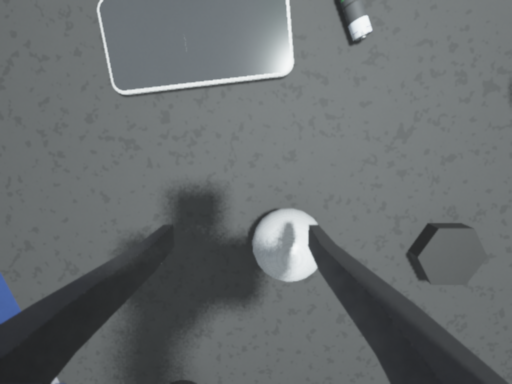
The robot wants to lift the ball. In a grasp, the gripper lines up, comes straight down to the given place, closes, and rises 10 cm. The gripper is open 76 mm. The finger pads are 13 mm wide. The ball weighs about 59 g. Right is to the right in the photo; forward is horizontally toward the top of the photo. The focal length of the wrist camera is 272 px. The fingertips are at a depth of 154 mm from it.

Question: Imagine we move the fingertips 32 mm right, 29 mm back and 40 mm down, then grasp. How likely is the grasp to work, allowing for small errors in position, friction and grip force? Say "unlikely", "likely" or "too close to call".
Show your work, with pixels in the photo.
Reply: Open fingertips: (236, 253) and (340, 253)
Their height above the table: 49 mm
Way in: clear.
The fingers overlap it by 8 mm from their tips.
They meet a corner or a slope.
That's too steep for friction to hold.
Answer: unlikely
